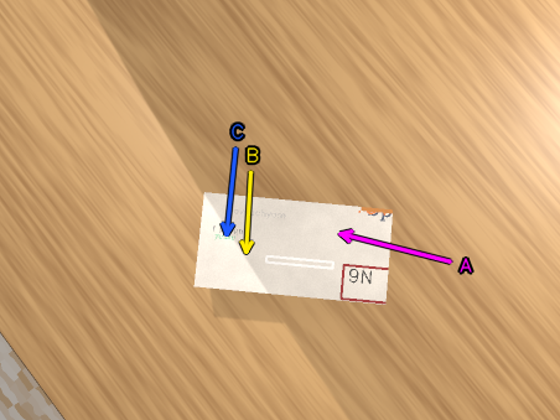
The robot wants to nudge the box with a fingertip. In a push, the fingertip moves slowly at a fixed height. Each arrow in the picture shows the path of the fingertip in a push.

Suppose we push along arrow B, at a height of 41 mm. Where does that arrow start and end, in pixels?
From (250, 172) to (246, 252)

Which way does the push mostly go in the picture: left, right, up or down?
down

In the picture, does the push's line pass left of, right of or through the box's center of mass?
Left of it

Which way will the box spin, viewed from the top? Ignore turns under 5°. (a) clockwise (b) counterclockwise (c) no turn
b
